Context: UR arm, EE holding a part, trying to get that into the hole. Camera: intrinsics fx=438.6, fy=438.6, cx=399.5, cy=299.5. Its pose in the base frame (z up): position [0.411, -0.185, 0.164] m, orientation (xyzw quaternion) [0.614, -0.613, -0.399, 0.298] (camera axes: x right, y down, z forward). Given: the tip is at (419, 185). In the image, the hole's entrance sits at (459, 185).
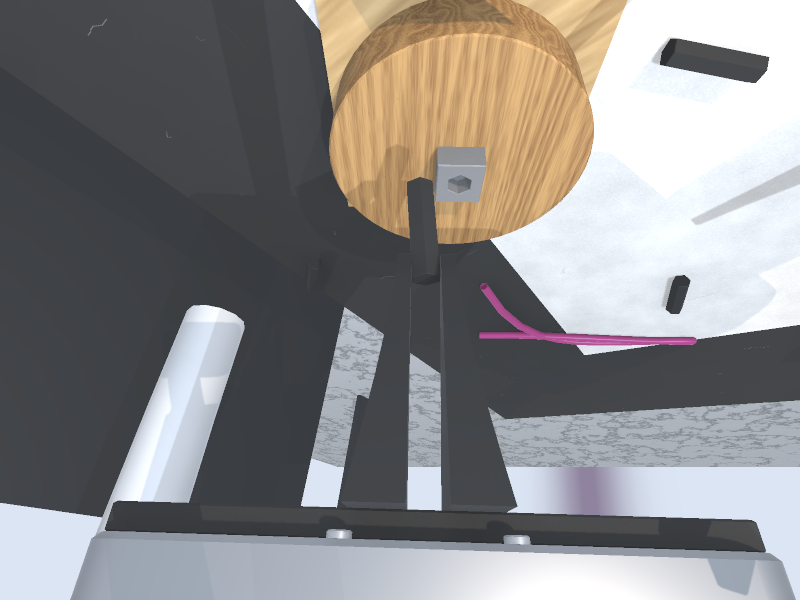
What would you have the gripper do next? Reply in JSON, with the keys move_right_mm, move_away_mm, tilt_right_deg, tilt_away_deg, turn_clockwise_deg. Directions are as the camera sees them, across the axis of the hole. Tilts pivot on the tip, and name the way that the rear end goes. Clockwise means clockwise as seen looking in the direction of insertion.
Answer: {"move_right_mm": 13.8, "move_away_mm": 21.7, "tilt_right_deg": -4, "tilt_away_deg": -11, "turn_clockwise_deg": 1}
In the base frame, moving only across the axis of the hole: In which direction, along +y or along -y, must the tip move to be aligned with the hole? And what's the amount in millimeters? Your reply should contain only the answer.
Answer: 14.3 mm -y
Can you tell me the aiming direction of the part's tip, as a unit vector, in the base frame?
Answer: [0.20, 0.16, -0.97]
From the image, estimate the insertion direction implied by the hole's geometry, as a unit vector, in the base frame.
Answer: [0.01, 0.09, -1.00]
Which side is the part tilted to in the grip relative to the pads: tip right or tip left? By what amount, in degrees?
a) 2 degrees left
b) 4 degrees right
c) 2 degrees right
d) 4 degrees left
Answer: d
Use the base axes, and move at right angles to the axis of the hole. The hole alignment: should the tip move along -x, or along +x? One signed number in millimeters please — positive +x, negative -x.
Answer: -21.3
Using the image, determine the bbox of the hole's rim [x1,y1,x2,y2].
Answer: [447, 175, 471, 193]
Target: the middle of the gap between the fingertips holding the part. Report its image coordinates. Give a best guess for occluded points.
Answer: (425, 258)
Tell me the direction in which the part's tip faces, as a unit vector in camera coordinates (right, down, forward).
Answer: [-0.05, -0.94, 0.34]
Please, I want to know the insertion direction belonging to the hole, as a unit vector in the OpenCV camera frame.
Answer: [0.03, -0.86, 0.51]
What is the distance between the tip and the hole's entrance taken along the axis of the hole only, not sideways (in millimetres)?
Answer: 21.1
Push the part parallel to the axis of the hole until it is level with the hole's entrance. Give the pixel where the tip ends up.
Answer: (420, 140)
